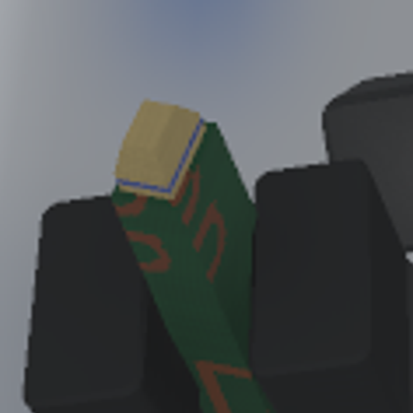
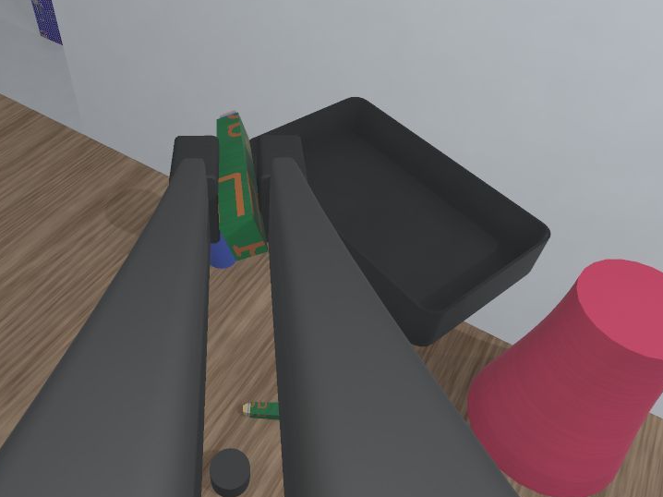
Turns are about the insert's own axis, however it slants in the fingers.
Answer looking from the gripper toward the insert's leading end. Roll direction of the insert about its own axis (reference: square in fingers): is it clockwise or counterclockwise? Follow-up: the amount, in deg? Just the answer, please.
19° counterclockwise
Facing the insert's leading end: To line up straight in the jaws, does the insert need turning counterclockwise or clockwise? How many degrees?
19° counterclockwise
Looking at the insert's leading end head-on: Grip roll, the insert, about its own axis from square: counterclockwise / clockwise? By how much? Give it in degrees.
19° clockwise
